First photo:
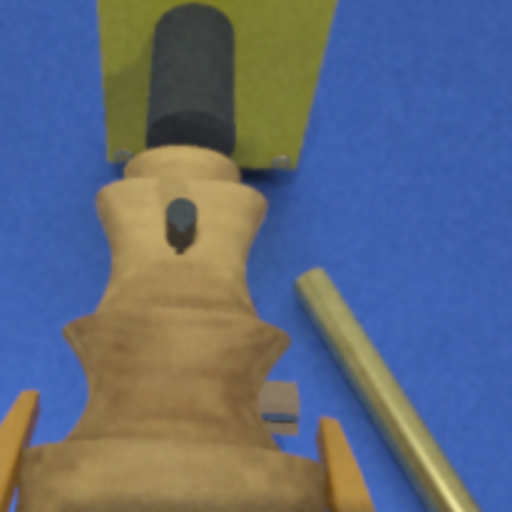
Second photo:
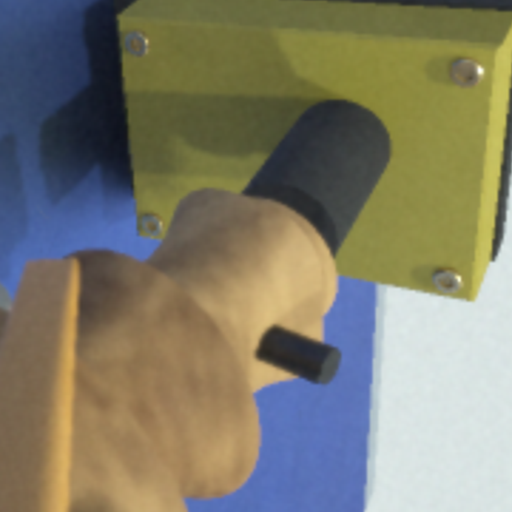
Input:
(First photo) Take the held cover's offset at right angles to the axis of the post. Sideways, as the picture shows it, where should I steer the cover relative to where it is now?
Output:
Further right

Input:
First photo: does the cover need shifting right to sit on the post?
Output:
yes

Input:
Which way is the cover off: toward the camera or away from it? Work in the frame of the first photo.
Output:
Toward the camera, 2 mm.

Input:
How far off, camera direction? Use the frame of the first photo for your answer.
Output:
2 mm too close to the camera.

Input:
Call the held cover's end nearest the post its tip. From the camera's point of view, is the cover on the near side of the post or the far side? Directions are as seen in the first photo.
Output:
The near side.

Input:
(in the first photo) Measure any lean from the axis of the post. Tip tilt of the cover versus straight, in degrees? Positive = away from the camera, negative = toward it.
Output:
-11.9°

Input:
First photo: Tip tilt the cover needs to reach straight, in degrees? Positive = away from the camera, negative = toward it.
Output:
+11.9°
